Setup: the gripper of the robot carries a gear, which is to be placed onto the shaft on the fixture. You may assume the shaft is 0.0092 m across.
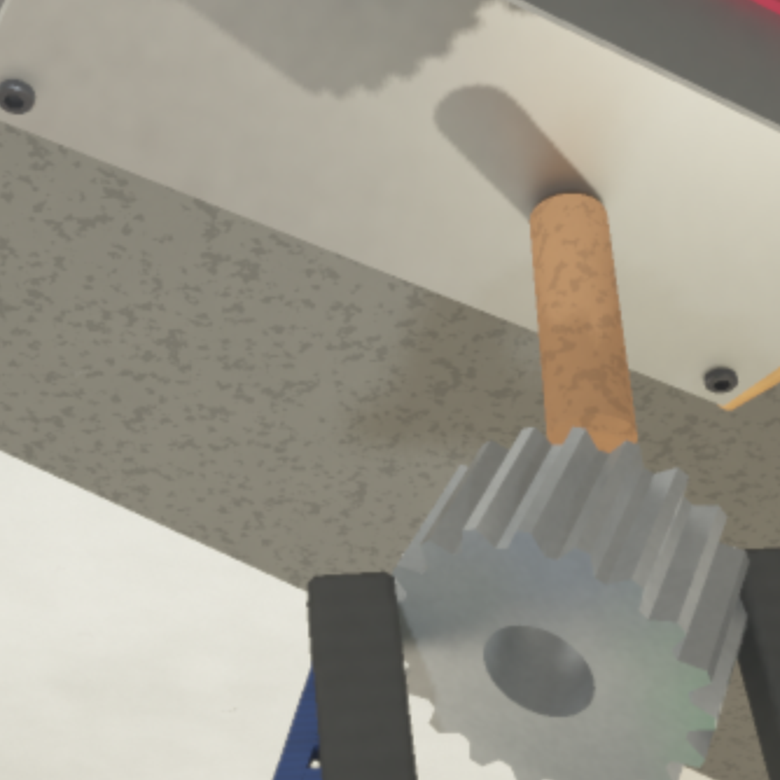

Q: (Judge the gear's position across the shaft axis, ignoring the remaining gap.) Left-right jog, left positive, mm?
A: -1.4 mm

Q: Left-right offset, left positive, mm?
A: 1.4 mm

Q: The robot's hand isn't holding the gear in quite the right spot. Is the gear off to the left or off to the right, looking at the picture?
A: It's off to the left.

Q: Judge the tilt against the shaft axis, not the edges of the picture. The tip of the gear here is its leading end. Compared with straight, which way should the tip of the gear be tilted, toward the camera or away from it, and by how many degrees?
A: Toward the camera, 23.3°

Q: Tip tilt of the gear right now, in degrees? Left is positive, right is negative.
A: -19.7°

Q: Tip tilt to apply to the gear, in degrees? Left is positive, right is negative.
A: +19.7°

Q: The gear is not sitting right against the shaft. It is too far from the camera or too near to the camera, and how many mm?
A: Too near to the camera, by 6.6 mm.

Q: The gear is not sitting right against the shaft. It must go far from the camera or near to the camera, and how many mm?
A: Far from the camera, by 6.6 mm.
